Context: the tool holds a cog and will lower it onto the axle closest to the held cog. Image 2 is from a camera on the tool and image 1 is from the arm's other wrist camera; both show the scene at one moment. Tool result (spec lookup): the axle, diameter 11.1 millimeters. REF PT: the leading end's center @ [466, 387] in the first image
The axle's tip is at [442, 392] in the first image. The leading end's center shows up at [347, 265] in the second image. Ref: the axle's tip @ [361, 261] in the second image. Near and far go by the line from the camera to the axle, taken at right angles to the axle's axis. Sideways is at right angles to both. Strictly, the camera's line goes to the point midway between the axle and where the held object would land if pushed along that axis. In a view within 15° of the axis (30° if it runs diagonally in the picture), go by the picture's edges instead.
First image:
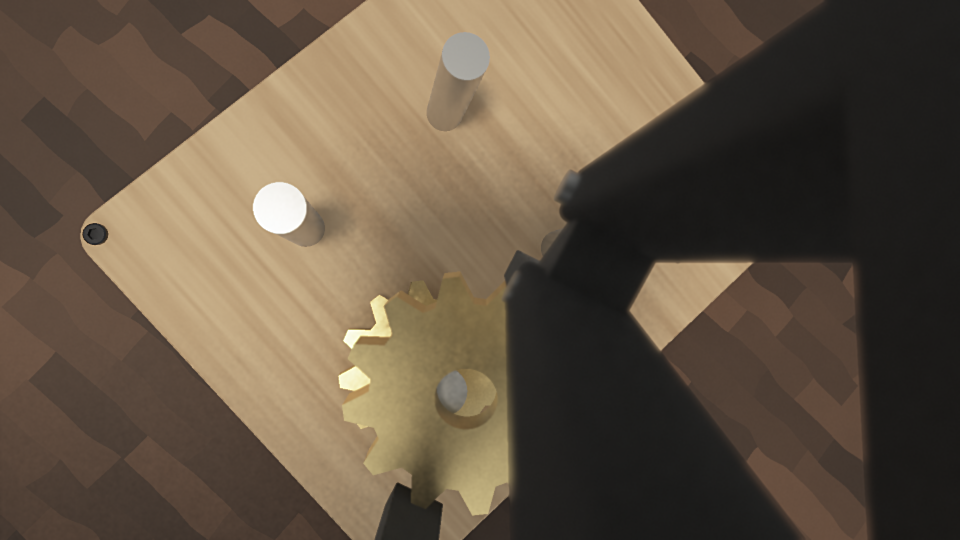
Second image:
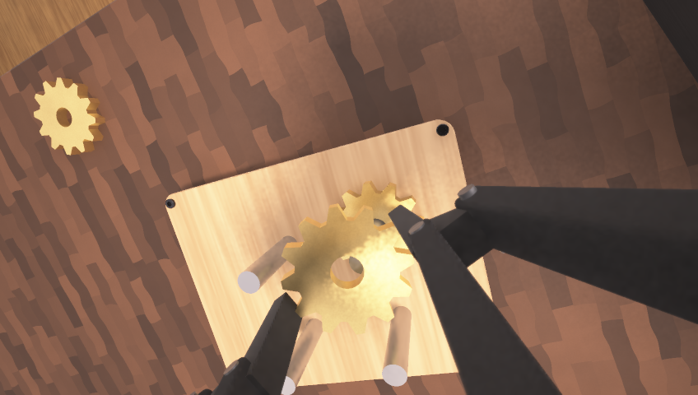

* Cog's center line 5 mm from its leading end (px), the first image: [466, 395]
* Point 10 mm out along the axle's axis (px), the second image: [357, 272]
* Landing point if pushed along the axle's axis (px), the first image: [463, 383]
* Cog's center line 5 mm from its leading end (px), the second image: [347, 270]
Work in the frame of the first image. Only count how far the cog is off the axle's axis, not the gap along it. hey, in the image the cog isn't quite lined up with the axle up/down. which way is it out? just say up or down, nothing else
up
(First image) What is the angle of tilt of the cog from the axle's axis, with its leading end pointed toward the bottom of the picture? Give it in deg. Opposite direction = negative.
-10
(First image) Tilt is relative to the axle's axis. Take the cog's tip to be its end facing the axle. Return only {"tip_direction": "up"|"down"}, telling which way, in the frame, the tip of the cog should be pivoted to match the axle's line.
{"tip_direction": "down"}
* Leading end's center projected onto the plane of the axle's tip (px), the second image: [350, 260]
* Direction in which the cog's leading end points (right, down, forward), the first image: [0.00, -0.14, 0.99]
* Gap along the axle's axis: 5.9 mm
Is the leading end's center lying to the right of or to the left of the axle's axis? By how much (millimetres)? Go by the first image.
Right, 4.6 mm
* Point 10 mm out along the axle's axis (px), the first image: [447, 399]
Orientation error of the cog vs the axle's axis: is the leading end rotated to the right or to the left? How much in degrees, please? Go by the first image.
Right, 9°
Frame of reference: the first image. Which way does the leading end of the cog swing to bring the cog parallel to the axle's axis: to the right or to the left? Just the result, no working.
Left
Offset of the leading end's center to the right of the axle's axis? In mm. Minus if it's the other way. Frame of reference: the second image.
-4.6
